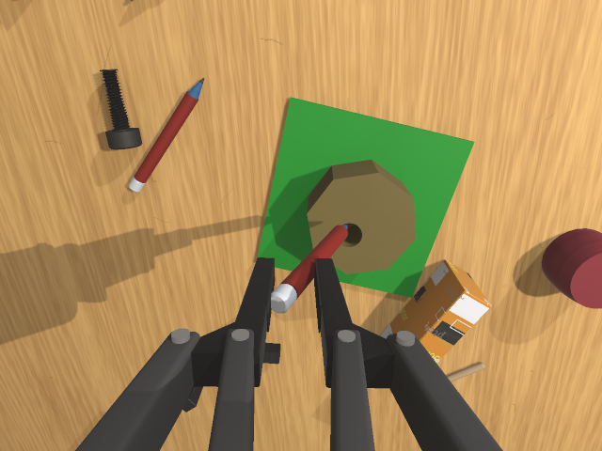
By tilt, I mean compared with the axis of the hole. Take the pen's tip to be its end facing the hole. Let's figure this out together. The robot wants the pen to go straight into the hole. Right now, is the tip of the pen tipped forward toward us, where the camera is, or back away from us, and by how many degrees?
Back away from us, 7 degrees.

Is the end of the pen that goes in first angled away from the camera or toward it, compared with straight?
away

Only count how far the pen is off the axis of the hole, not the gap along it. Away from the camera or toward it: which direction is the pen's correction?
Away from the camera.

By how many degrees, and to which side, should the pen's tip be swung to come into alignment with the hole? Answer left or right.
18 degrees, left

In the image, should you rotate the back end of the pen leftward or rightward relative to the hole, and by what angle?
Rightward, 18°

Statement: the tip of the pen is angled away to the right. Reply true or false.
true
